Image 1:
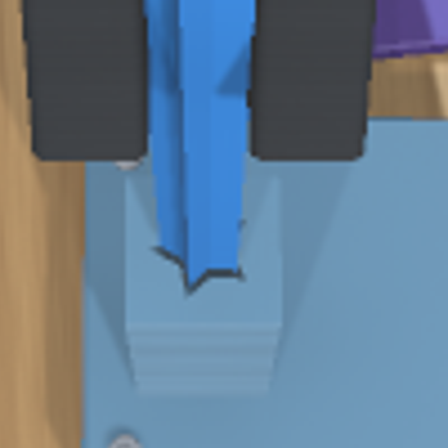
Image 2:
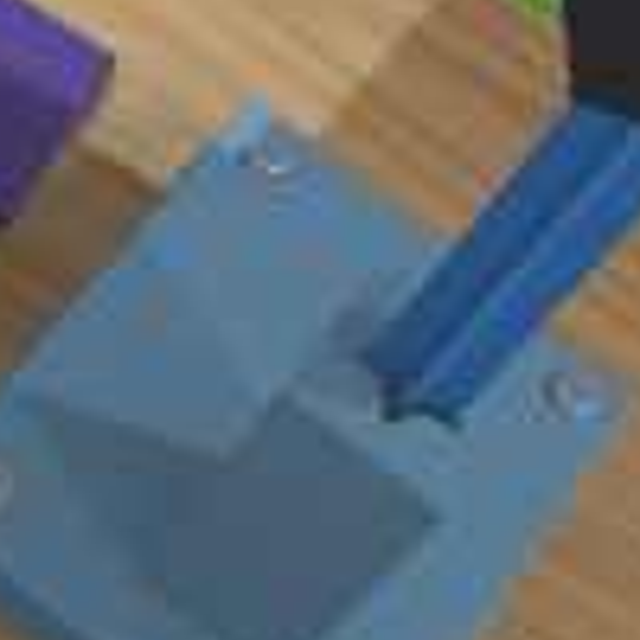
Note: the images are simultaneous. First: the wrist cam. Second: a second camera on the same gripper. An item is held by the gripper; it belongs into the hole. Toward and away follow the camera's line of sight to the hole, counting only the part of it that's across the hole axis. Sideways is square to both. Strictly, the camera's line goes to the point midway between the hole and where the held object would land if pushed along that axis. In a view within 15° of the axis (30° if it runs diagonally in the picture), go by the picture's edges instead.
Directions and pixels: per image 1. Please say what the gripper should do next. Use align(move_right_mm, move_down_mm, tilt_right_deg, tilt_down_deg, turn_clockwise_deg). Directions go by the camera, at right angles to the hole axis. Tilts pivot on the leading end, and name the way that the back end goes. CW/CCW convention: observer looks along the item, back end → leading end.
align(0.1, 0.0, 0, 0, 0)
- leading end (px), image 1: [202, 246]
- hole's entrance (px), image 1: [203, 249]
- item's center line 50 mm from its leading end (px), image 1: [201, 76]
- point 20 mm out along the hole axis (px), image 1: [203, 194]
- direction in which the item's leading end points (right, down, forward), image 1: [0.00, 0.15, 0.99]
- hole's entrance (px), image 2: [418, 377]
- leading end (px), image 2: [424, 370]
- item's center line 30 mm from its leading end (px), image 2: [590, 176]
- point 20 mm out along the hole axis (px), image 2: [523, 255]
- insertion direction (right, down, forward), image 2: [-0.48, 0.39, 0.78]
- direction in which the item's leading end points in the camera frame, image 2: [-0.48, 0.39, 0.79]
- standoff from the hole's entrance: 1.3 mm
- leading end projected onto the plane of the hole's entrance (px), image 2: [418, 378]
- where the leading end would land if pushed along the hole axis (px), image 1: [202, 249]
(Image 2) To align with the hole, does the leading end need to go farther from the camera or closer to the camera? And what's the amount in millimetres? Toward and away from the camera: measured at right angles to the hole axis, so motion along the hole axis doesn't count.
farther, 0.1 mm
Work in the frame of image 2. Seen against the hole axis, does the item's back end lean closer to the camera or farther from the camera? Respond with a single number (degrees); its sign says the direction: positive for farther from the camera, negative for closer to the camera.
0
